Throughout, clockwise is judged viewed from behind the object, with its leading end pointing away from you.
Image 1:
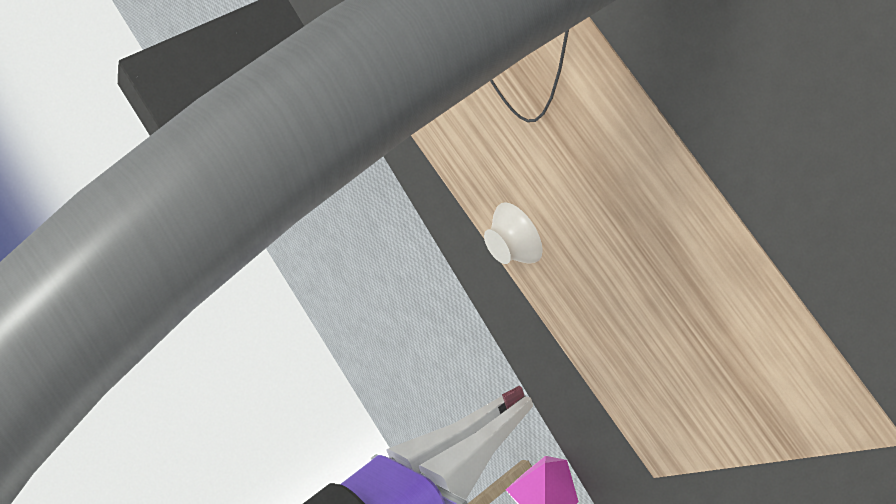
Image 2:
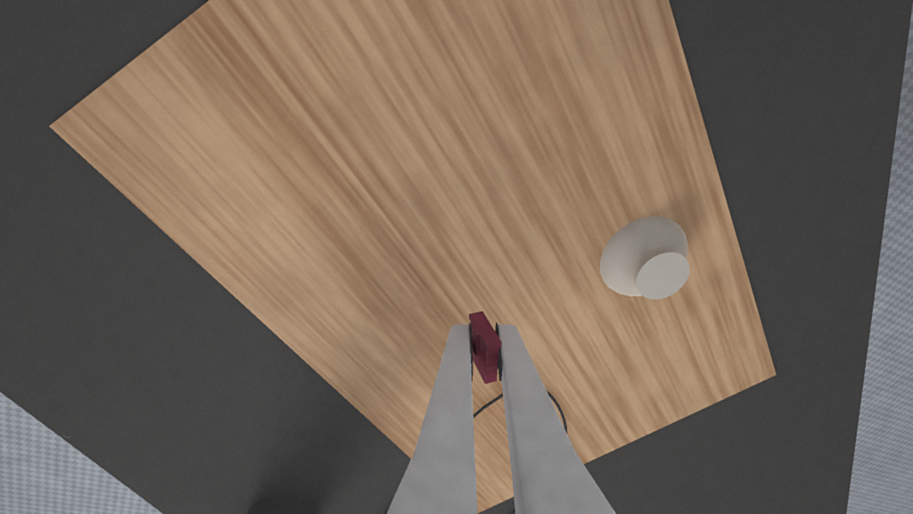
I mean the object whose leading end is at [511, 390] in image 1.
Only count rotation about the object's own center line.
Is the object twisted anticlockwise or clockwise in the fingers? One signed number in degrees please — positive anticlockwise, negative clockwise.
+18
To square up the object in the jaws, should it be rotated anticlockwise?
no
